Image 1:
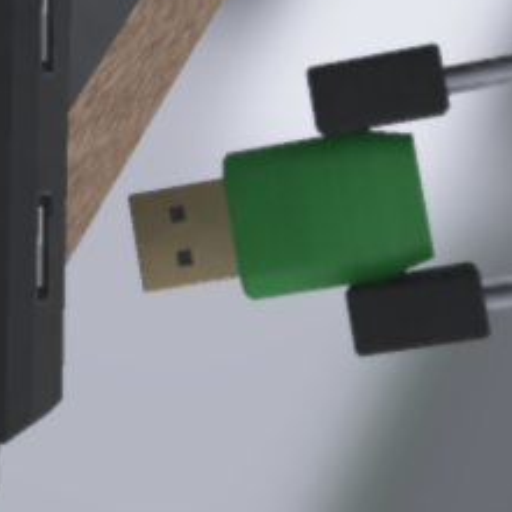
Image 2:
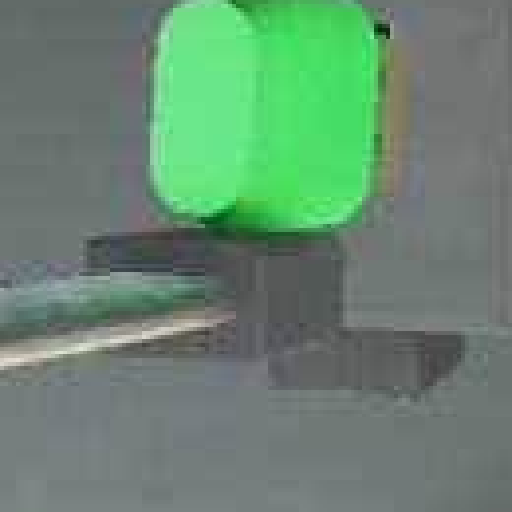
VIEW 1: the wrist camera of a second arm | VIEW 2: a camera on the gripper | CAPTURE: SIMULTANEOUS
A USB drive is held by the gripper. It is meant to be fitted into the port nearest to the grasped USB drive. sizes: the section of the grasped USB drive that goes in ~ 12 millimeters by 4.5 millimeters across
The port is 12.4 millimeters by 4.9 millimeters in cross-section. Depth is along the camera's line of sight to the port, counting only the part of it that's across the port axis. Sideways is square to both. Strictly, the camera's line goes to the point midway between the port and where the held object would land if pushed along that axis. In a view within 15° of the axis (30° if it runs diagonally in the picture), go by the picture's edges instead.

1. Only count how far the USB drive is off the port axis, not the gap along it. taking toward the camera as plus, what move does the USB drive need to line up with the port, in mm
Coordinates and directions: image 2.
-4 mm
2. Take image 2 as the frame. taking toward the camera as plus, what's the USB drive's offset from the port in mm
+4 mm
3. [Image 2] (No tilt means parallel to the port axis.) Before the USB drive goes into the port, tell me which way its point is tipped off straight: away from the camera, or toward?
Away
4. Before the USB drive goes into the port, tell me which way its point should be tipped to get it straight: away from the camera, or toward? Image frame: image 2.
Toward
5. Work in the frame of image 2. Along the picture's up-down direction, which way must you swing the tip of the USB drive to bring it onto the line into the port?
Upward
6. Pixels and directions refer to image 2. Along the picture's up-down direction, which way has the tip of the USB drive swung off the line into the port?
Downward
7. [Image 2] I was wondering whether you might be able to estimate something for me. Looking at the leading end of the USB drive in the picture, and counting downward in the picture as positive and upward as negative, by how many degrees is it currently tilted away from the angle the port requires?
+10°
